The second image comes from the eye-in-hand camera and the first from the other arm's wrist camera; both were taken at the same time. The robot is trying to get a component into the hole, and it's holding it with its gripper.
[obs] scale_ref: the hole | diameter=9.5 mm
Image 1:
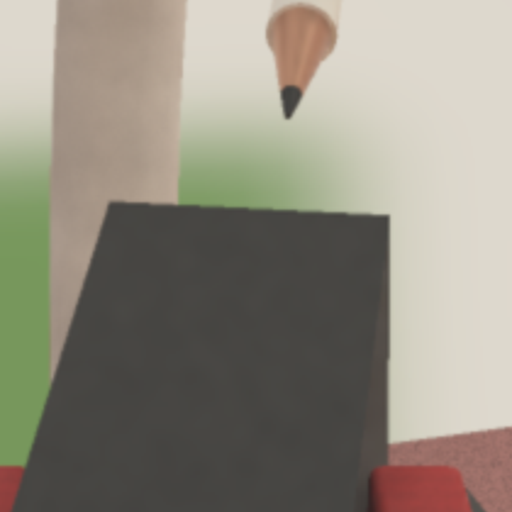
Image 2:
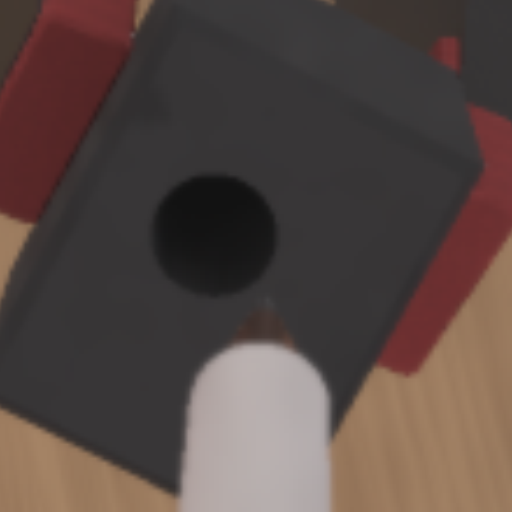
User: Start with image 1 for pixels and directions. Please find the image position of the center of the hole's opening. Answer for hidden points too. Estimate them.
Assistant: (281, 309)
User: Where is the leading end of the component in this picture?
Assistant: (287, 116)
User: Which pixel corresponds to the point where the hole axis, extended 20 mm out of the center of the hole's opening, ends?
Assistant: (305, 181)
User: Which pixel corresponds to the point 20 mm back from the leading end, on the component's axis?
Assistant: (302, 28)
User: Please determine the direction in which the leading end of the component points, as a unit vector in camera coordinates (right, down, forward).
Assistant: [-0.11, 0.61, -0.78]
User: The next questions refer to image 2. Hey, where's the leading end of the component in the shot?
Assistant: (264, 302)
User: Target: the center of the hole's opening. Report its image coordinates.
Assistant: (213, 235)
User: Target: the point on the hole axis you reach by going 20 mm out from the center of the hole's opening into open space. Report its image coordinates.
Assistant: (207, 302)
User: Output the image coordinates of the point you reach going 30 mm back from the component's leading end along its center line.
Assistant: (255, 485)
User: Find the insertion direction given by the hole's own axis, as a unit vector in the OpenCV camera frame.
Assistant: [-0.02, -0.26, 0.97]
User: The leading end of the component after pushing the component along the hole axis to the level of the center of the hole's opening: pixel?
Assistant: (267, 212)
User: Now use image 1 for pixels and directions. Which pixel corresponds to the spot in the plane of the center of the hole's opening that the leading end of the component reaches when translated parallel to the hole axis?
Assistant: (253, 282)
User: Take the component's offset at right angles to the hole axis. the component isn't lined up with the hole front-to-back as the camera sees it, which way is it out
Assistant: forward, toward the camera
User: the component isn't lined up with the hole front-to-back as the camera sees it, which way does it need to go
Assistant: back, away from the camera
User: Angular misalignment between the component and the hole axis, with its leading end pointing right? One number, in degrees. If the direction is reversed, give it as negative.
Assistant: 1
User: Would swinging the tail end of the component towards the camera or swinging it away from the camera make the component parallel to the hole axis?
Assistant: Towards
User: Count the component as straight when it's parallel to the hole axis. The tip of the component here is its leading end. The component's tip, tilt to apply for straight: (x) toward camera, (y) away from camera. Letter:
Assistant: y
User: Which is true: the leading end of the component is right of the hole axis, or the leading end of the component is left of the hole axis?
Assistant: Left
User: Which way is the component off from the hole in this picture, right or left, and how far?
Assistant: Left, 3.3 mm
